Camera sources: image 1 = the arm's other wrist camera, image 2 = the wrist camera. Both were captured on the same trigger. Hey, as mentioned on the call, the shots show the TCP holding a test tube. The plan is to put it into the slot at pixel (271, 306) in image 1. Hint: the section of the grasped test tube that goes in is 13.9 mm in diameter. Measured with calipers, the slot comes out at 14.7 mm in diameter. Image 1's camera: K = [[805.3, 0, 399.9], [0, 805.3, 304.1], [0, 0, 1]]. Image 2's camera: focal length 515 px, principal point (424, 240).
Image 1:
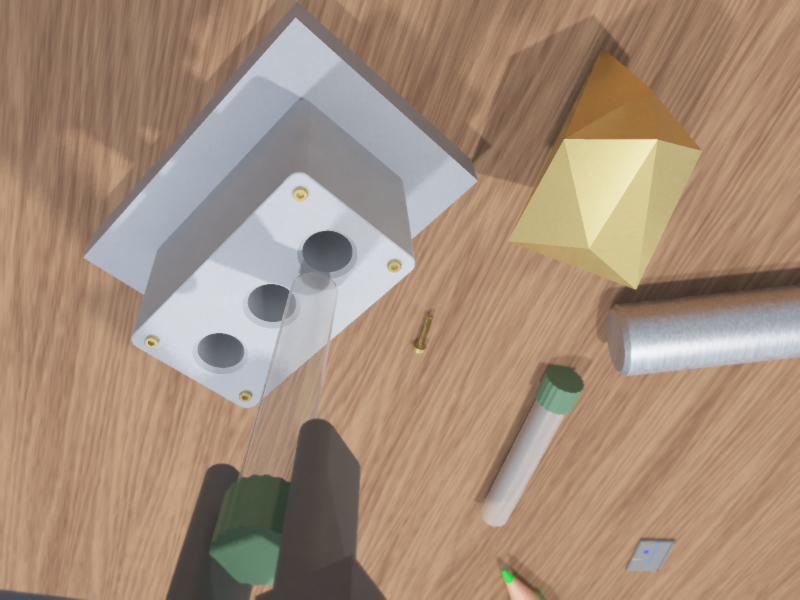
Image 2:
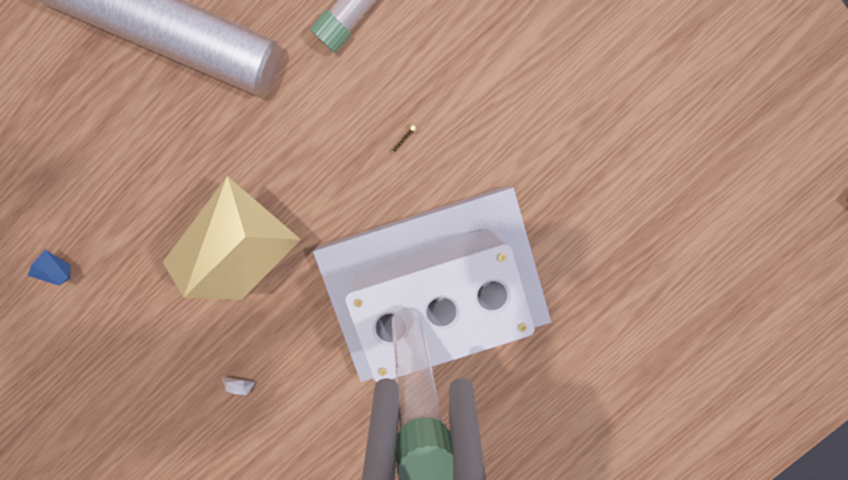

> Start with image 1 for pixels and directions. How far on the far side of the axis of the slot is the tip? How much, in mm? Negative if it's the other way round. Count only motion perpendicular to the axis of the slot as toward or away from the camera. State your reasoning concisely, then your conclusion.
Image 1: tip at (314, 290), slot at (271, 306)
Image 2: tip at (406, 321), slot at (441, 312)
Let g be the gap along the axis, d the offset away from image 1's camera, and s the offset to the right in image 1
s ≈ 12.4 mm
In image 1 it looks -5.6 mm out along the axis: 0.62 g + 0.78 d - 0.03 s = -5.6
In image 2 it looks 0.2 mm out along the axis: 0.33 g - 0.63 d - 0.7 s = 0.2
Solving: g = 5.6 mm, d = -11.2 mm
=> -11.2

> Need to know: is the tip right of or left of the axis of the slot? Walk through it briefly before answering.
Tip at (314, 290), slot at (271, 306)
Gap along the axis ≈ 5.6 mm
Pushed straight in, it lands at (315, 279)
Its miss has a component of 41.7 px right
Scale that way ≈ 3.37 px/mm
Offset = 41.7 / 3.37 = 12.4 mm
=> Right

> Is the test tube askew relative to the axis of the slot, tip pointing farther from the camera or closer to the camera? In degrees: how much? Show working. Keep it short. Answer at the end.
Tip at (314, 290)
50 mm back along its center line: (289, 402)
If it were straight, that would be at (312, 414)
The difference has a component of 10.2 px closer to the camera
At about 2.95 px/mm, that's 10.2 / 2.95 = 3.5 mm
Its rear end leans asin(3.5 / 50) = 4° that way, so its tip points farther from the camera
=> 4 degrees farther

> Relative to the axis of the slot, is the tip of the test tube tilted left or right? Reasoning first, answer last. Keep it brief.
Tip at (314, 290)
50 mm back along its center line: (289, 402)
If it were straight, that would be at (312, 414)
The difference has a component of 23.5 px left
At about 4.19 px/mm, that's 23.5 / 4.19 = 5.6 mm
Its rear end leans asin(5.6 / 50) = 6° that way, so its tip points right
=> Right

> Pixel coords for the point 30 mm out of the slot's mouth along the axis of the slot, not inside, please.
(265, 373)

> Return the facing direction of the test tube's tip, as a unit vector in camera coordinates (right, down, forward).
[0.03, -0.55, 0.84]

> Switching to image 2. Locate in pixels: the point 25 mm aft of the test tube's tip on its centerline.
(410, 348)

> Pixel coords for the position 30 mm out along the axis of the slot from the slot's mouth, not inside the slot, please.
(447, 335)

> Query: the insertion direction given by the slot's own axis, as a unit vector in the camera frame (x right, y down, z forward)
[-0.04, -0.18, 0.98]

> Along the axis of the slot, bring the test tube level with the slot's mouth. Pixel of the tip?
(406, 317)

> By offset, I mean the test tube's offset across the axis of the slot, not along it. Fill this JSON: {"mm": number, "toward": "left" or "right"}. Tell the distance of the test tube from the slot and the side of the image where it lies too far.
{"mm": 16.6, "toward": "left"}

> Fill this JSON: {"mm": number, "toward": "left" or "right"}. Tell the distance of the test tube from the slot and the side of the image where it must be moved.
{"mm": 16.6, "toward": "right"}
